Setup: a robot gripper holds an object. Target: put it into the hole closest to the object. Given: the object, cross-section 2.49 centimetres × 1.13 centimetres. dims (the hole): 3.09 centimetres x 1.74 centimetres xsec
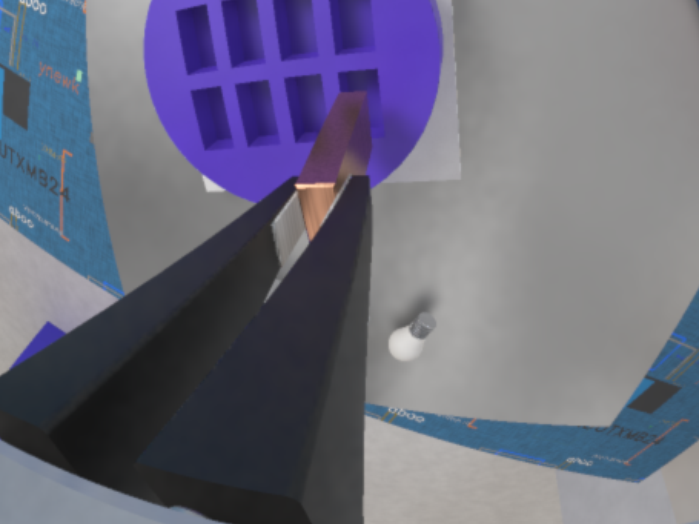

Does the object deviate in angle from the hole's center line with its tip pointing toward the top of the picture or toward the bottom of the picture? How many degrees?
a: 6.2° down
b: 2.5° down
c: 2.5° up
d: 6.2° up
d
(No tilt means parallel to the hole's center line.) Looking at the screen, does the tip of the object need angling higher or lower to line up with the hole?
Lower
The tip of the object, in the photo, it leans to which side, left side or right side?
left
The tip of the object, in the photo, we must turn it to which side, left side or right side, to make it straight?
right
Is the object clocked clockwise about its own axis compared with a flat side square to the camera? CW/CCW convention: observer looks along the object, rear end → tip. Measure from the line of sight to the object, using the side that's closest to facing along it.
No
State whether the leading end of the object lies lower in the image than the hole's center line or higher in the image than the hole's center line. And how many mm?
Lower, 2.4 mm
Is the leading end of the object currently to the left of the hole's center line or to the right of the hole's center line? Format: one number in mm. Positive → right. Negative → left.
0.0
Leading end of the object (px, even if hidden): (356, 119)
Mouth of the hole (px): (361, 105)
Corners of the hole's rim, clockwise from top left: (337, 72), (377, 68), (385, 137), (346, 139)
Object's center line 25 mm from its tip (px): (346, 148)
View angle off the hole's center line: 20.4°
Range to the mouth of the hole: 20.2 cm
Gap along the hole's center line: 12.3 mm
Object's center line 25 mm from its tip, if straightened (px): (342, 142)
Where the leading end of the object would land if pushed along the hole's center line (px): (361, 110)
